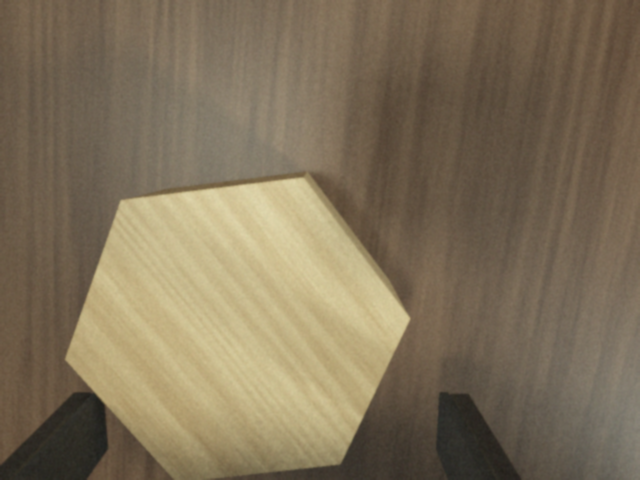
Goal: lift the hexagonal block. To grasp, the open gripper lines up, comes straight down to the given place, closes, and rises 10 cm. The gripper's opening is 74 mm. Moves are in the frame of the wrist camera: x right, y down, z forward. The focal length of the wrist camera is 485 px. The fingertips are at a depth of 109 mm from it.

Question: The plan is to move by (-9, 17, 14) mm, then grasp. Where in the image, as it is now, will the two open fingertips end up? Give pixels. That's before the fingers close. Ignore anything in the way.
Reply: (94, 465) and (386, 466)

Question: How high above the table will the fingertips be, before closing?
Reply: 15 mm

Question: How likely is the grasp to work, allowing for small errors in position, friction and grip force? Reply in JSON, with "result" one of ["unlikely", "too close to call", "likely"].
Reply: {"result": "unlikely"}
